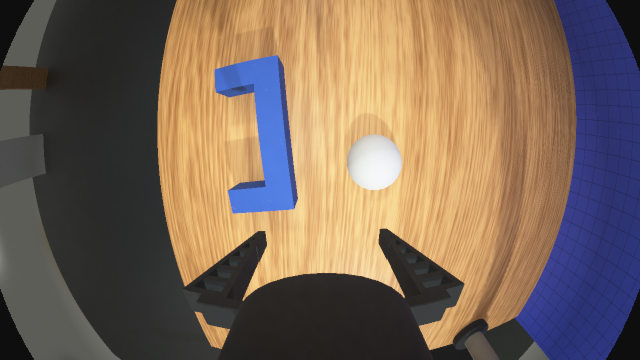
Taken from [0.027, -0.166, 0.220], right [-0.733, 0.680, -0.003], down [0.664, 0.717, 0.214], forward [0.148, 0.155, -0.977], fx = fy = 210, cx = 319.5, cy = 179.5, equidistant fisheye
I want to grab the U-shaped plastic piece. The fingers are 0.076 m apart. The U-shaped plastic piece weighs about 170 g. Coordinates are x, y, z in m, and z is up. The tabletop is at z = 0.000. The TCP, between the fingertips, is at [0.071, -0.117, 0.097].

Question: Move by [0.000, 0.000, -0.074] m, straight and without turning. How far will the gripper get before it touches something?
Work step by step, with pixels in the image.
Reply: Path of the gripper's tip: [322, 238] to [322, 203]
Height above the table: 0.097 m to 0.023 m
After 0.064 m, a finger hits the U-shaped plastic piece at [282, 210].
Answer: About 0.064 m
